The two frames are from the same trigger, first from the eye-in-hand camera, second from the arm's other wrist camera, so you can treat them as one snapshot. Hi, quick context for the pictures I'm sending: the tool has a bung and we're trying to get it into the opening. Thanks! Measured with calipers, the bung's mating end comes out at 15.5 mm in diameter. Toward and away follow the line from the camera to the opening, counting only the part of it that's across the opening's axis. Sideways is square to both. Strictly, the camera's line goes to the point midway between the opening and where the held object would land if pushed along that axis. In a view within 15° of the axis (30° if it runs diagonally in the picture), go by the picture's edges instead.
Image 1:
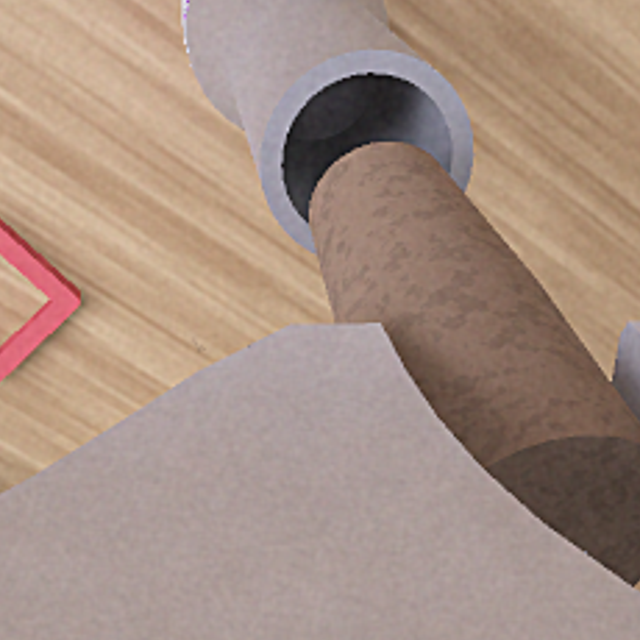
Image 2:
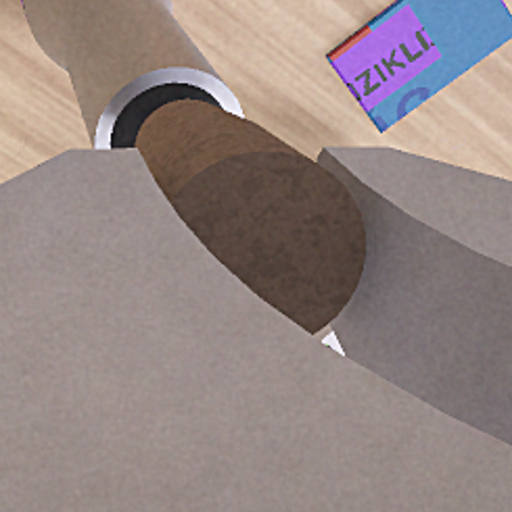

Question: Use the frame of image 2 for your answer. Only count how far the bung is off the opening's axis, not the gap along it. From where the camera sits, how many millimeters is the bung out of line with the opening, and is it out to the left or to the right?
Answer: 1.1 mm, to the right
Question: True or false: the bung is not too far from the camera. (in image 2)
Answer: True
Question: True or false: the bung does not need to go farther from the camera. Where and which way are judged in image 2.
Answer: False
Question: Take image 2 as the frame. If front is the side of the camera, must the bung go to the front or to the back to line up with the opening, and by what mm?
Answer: To the back, 1.7 mm.
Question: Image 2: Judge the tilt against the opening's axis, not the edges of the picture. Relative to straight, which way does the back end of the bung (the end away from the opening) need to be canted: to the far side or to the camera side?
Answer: Far side
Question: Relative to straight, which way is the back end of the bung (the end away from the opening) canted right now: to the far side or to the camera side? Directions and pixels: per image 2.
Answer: Camera side
